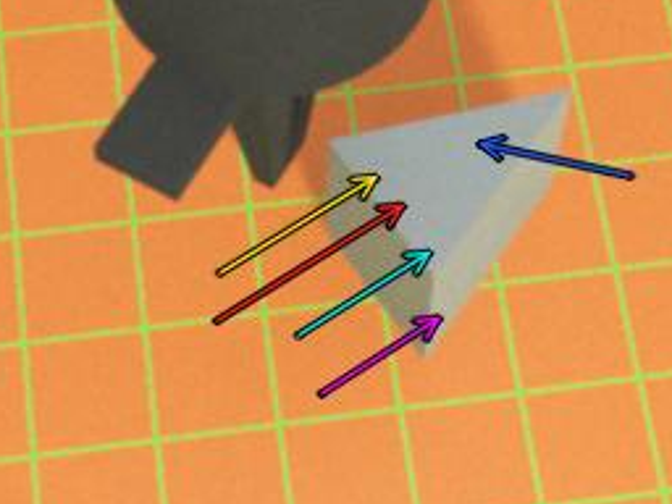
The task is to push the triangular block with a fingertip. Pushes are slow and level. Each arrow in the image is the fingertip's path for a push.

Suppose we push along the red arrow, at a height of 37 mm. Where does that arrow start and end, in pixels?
From [216, 321] to [402, 205]

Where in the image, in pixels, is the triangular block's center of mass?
[439, 215]

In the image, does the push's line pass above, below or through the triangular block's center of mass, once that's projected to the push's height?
Through it

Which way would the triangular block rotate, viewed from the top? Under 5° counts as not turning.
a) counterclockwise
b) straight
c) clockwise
b
